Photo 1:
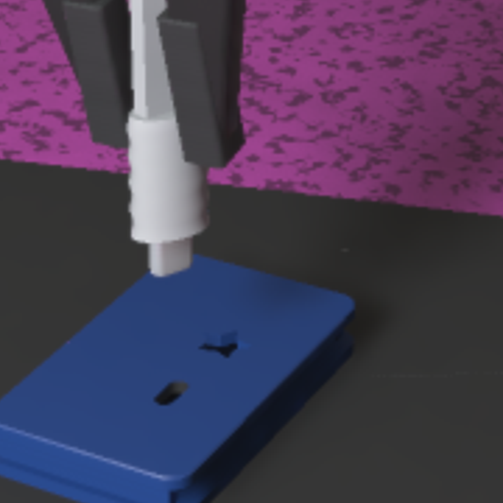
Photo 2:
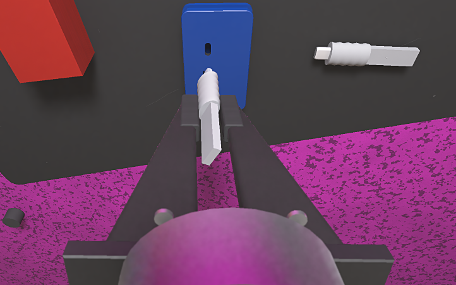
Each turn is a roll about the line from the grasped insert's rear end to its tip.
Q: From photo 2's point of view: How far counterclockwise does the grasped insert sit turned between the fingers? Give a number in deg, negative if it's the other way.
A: -24
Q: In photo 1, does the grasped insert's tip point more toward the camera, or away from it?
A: away
